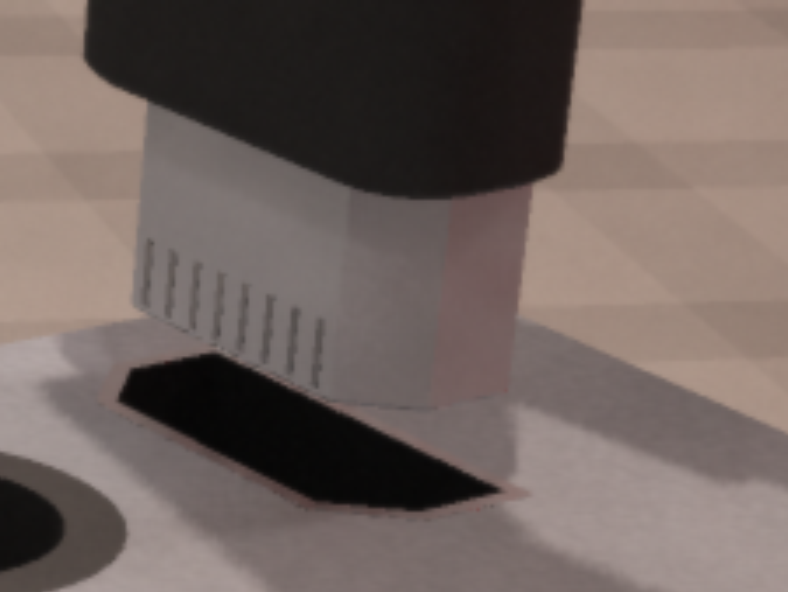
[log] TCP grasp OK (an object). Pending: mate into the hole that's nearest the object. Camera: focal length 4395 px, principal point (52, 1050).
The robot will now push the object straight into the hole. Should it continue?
Yes. It's lined up and straight, so slide it straight in.

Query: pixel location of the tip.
(294, 341)

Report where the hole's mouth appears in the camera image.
(285, 435)

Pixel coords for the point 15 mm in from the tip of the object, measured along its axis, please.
(323, 48)

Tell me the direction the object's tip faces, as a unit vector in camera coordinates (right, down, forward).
[-0.07, 0.88, 0.48]

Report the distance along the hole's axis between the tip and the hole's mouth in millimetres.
5.0 mm

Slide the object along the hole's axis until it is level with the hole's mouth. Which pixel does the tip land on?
(285, 435)
